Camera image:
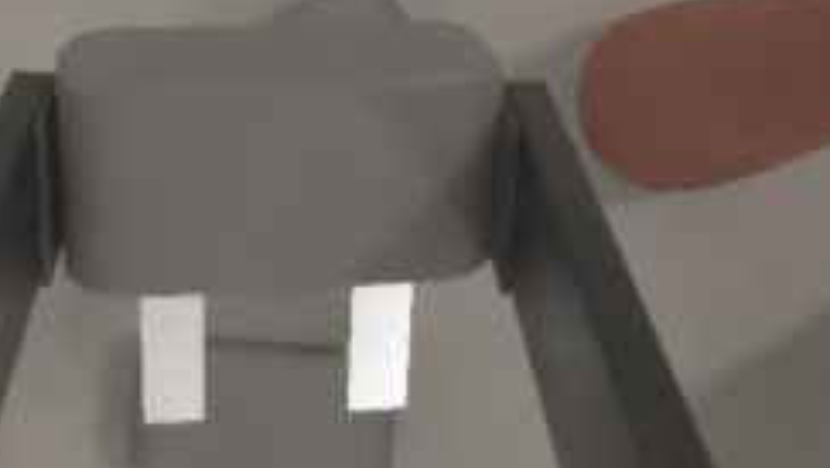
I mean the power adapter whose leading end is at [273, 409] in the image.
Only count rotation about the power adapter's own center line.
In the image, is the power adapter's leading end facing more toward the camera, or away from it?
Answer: away
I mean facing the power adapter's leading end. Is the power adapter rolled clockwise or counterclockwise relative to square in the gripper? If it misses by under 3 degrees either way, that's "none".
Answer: clockwise
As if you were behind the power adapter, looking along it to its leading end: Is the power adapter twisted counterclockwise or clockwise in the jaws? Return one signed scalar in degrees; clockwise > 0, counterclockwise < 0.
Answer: -9
